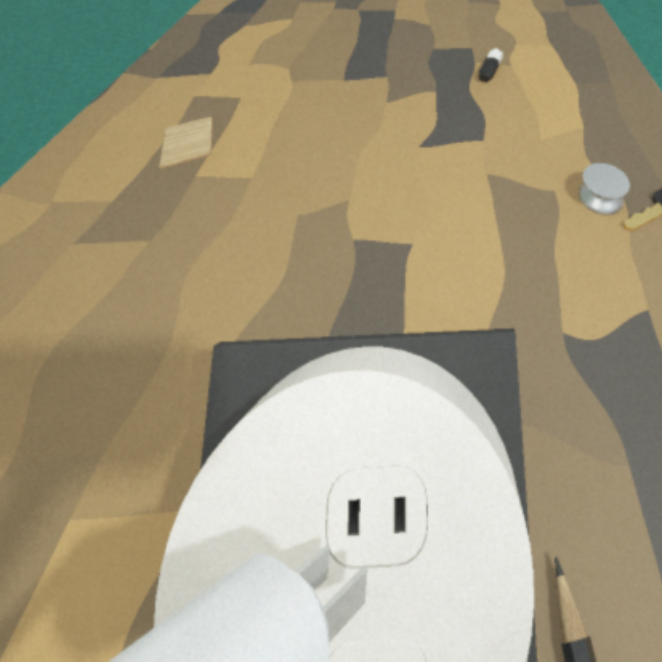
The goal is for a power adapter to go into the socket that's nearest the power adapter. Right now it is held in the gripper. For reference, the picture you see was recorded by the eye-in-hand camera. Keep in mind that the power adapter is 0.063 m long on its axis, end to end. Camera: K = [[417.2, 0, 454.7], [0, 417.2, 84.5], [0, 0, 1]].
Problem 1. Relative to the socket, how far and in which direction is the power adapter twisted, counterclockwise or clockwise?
It's twisted 3° clockwise.
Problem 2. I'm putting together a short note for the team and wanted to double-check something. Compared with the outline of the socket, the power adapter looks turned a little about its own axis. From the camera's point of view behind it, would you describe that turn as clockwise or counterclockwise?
Clockwise
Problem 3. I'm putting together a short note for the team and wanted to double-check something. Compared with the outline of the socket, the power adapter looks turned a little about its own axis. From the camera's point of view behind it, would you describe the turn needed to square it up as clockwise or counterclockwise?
Counterclockwise
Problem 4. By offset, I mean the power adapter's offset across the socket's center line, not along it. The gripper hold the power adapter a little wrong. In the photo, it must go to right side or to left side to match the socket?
Right side
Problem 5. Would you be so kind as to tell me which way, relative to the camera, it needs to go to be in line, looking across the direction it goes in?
Toward the camera
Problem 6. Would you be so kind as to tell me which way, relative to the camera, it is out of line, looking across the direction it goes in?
Away from the camera
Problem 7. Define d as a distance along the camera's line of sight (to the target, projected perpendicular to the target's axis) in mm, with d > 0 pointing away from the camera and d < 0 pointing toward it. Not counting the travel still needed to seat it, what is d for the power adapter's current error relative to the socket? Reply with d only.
6.3
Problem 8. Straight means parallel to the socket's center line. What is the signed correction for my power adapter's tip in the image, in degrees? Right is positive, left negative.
-31°
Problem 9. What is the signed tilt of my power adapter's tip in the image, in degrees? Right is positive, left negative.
31°
